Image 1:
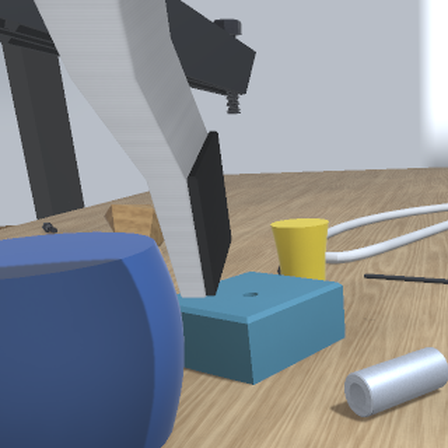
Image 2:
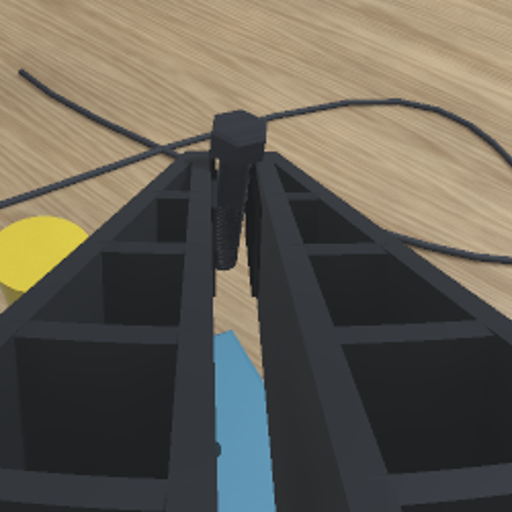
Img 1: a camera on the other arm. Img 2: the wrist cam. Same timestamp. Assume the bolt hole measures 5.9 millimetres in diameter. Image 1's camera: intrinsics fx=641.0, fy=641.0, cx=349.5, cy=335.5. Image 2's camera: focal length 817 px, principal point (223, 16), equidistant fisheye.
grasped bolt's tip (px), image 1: (233, 113)
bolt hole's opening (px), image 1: (250, 294)
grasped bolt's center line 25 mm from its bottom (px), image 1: (228, 31)
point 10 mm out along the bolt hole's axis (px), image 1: (247, 268)
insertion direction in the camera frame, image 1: [0.04, 0.95, 0.32]
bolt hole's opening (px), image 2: (208, 449)
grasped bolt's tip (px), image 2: (222, 260)
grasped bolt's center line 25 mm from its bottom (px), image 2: (237, 142)
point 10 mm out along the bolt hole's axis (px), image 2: (209, 427)
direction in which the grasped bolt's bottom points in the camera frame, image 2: [-0.09, 0.87, 0.49]
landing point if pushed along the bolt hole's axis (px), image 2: (210, 449)
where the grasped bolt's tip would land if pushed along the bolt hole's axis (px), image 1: (251, 294)

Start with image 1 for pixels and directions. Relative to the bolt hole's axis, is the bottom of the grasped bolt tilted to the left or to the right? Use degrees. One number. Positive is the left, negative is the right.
2

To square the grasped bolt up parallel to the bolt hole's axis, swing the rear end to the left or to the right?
left
